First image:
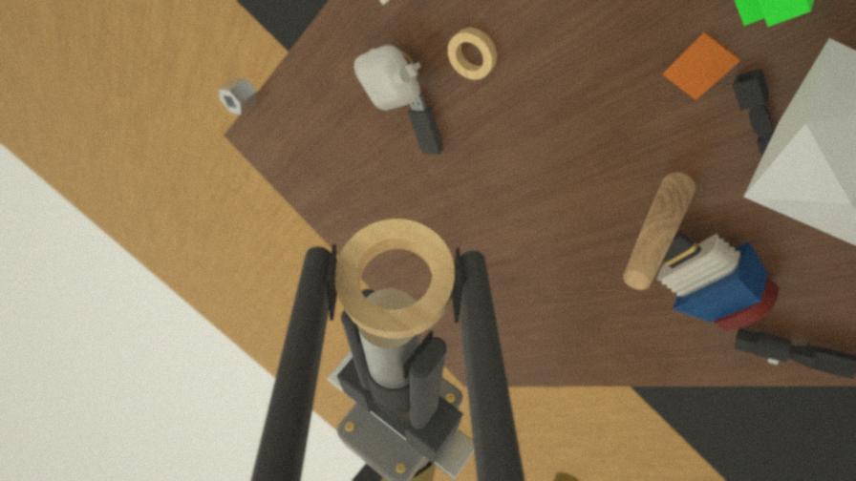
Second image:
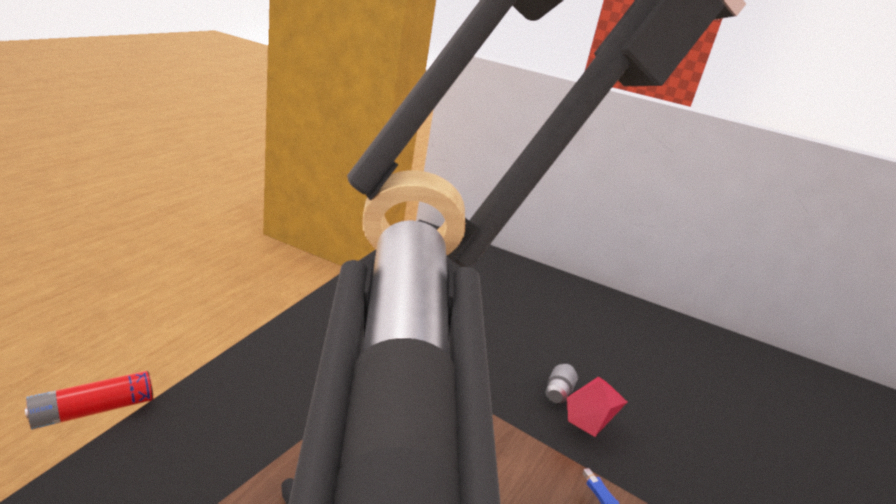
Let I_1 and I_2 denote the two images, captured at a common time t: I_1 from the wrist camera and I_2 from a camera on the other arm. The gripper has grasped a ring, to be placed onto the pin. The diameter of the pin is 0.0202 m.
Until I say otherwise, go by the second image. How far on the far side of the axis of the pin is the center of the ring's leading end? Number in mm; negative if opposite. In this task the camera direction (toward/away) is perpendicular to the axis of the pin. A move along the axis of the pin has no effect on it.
+4.5
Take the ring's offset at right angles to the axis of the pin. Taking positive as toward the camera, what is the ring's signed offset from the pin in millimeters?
-4.5 mm
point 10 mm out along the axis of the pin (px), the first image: (387, 305)
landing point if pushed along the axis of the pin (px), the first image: (398, 307)
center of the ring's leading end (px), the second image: (413, 226)
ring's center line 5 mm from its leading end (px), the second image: (414, 217)
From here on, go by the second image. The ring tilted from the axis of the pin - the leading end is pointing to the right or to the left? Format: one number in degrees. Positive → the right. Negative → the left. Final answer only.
-1
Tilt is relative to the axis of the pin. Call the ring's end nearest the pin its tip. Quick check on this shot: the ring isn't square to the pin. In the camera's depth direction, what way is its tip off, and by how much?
Away from the camera, 6°
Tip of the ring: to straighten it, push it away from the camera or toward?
Toward
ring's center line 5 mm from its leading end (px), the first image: (395, 276)
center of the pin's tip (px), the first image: (388, 317)
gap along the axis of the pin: 18.9 mm
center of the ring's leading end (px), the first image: (396, 282)
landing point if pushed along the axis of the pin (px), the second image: (412, 262)
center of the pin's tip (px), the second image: (411, 249)
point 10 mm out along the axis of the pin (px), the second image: (412, 230)
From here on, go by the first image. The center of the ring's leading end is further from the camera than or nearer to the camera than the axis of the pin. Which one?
further
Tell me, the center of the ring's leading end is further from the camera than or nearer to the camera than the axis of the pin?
further
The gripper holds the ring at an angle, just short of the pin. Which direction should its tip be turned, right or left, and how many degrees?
Left, 3 degrees
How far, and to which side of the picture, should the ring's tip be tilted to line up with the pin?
3° to the left
